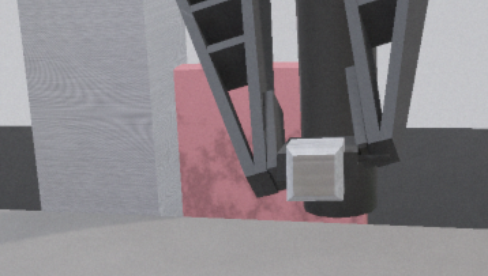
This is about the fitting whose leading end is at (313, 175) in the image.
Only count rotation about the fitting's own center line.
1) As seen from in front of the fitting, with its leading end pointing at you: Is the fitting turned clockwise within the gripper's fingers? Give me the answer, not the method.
Yes
